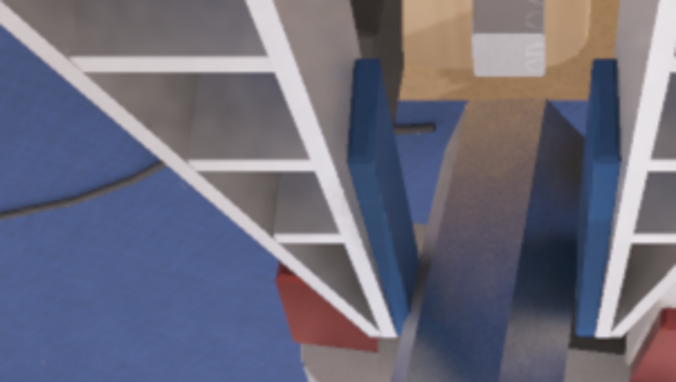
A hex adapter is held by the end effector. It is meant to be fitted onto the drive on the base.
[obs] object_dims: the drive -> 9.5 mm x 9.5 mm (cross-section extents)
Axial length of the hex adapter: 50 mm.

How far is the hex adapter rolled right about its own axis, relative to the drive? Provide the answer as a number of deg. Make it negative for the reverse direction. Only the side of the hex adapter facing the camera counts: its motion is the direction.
20
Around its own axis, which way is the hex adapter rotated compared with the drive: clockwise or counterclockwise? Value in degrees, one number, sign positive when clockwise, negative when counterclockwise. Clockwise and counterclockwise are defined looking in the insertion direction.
20
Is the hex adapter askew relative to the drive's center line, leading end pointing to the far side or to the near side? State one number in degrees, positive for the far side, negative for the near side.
14
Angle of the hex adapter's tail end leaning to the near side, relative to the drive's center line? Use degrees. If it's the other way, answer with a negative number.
14
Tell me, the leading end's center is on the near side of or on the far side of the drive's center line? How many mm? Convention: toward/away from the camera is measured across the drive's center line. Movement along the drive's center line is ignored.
0.1 mm to the near side
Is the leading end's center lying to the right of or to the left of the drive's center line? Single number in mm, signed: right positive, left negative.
1.3
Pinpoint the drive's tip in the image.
(508, 55)
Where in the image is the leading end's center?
(518, 146)
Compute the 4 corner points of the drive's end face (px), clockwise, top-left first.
(471, 33), (545, 33), (544, 76), (474, 76)
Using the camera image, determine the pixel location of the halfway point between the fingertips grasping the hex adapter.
(496, 295)
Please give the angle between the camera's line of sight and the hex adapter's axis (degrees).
45
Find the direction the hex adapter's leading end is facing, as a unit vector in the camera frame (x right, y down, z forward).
[0.12, -0.79, 0.60]
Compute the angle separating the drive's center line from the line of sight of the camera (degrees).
54
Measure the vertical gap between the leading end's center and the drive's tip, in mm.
14.0
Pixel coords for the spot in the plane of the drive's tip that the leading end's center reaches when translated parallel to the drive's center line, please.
(518, 55)
